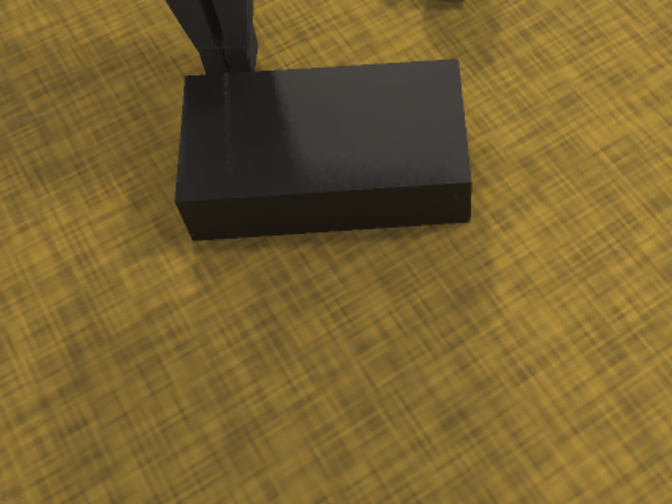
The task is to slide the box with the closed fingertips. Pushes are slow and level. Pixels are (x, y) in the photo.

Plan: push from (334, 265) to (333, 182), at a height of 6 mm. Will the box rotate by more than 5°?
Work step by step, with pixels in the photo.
In the photo, it goes mostly up.
The center of mass is at (327, 148). Projected to the push's height, it's at (329, 160).
The push's line passes through the center of mass.
Pushing up, through the center of mass, slides it with almost no turn.
Answer: No
